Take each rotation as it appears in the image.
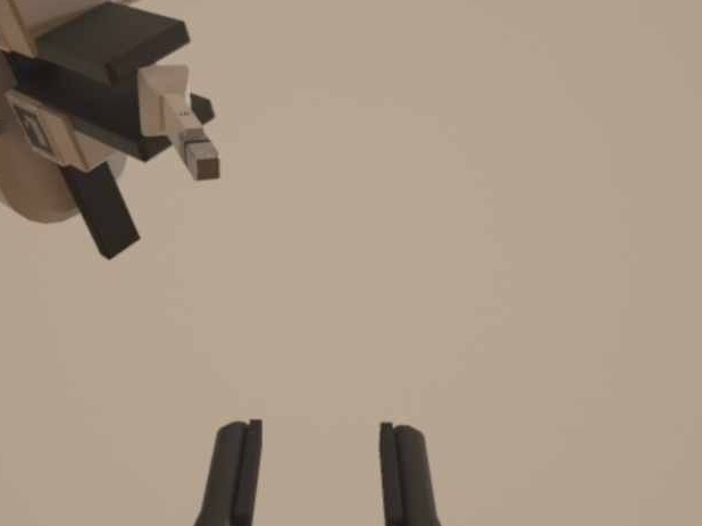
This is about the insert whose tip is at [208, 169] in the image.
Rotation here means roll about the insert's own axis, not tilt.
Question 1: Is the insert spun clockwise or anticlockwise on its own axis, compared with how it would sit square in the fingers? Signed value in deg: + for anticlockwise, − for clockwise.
-17
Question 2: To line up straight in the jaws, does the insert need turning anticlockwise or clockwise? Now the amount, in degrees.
17° anticlockwise
